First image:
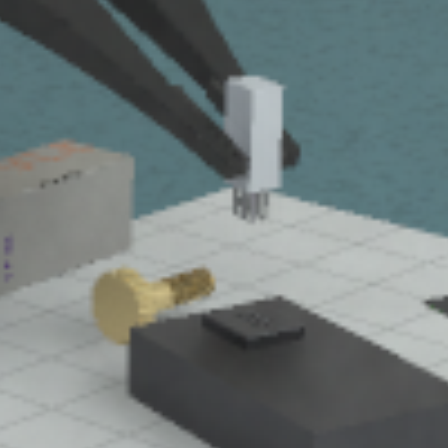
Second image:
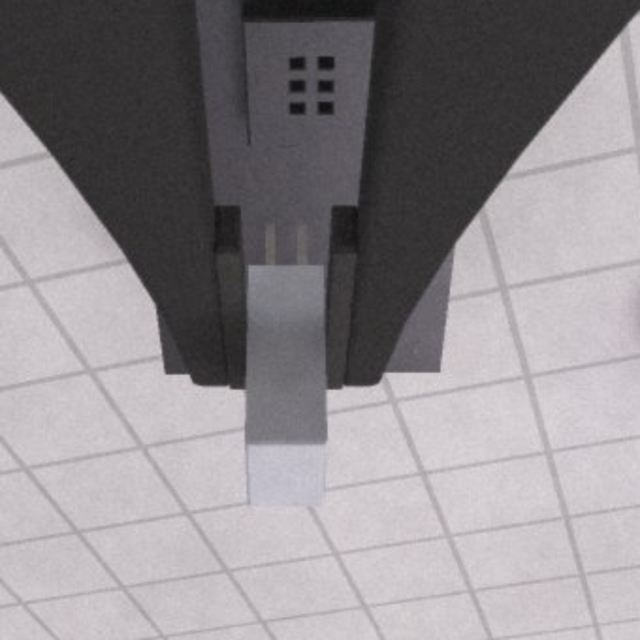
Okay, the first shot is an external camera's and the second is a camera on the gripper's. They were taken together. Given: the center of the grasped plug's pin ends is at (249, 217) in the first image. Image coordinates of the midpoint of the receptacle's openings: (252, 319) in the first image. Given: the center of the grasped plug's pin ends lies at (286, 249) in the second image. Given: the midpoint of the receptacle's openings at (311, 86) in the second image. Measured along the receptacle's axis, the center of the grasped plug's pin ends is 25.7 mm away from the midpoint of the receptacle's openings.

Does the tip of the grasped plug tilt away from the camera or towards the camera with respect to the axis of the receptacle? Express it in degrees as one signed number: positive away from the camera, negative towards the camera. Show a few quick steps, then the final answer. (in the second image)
If it were straight, the grasped plug would be seen about 47° from end-on
It's seen about 47° from end-on
Its rear end leans 47 - 47 = 0°
=> 0

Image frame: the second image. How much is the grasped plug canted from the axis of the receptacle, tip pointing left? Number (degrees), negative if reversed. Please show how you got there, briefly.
Tip at (286, 249)
30 mm back along its center line: (286, 469)
If it were straight, that would be at (286, 469)
The difference has a component of 0.0 px right
At about 9.97 px/mm, that's 0.0 / 9.97 = 0.0 mm
Its rear end leans asin(0.0 / 30) = 0° that way
=> 0

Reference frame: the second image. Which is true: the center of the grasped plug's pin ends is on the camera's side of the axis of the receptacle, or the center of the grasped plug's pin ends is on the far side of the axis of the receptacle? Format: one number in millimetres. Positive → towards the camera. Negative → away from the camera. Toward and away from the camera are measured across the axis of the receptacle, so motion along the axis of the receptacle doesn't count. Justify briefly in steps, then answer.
The second image: tip at (286, 249), receptacle at (311, 86)
The first image: tip at (249, 217), receptacle at (252, 319)
Let g be the gap along the axis, d the offset away from the second image's camera, and s the offset to the right in the second image
s ≈ -3.2 mm
In the second image it looks 17.8 mm out along the axis: 0.65 g + 0.76 d + 0.01 s = 17.8
In the first image it looks 23.2 mm out along the axis: 0.94 g - 0.28 d + 0.18 s = 23.2
Solving: g = 25.7 mm, d = 1.5 mm
=> -1.5

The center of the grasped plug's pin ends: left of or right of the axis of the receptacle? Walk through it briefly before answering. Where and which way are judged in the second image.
Tip at (286, 249), receptacle at (311, 86)
Gap along the axis ≈ 25.7 mm
Pushed straight in, it lands at (286, 96)
Its miss has a component of 25.6 px left
Scale that way ≈ 8.11 px/mm
Offset = 25.6 / 8.11 = 3.2 mm
=> left
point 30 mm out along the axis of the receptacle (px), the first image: (257, 195)
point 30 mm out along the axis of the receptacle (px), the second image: (314, 267)
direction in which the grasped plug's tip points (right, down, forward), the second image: [0.00, -0.81, 0.59]
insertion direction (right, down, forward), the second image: [0.00, -0.81, 0.59]
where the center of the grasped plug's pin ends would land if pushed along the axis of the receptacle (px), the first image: (245, 323)

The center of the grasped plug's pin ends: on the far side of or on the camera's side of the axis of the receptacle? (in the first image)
camera's side

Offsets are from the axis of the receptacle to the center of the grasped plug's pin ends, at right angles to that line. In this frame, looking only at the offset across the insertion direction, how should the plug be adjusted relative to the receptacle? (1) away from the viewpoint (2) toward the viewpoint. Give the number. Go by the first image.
1
